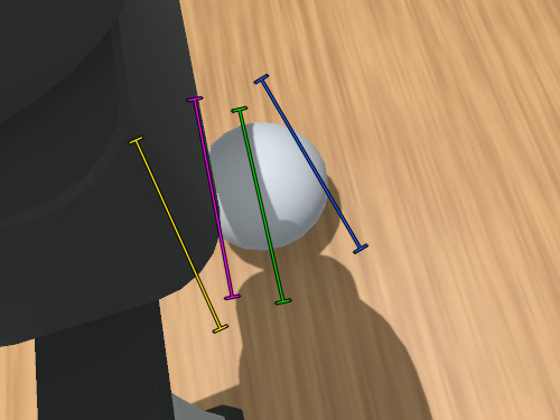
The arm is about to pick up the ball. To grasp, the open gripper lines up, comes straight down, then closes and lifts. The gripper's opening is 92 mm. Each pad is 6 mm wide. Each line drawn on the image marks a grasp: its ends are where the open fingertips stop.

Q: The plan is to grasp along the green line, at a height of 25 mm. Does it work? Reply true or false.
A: true
